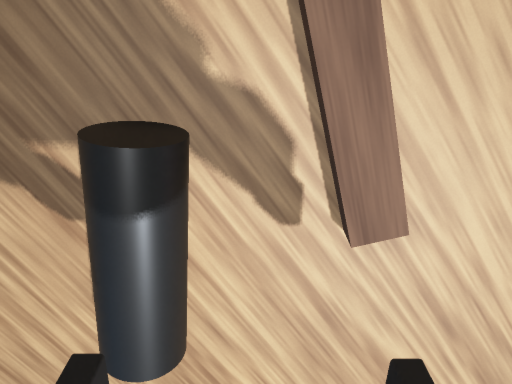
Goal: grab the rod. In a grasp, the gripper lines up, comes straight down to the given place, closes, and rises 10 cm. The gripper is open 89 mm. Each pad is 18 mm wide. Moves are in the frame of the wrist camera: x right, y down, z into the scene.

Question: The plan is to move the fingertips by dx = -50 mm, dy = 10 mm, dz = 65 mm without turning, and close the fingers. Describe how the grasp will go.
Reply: It's held firmly, and lifts cleanly.
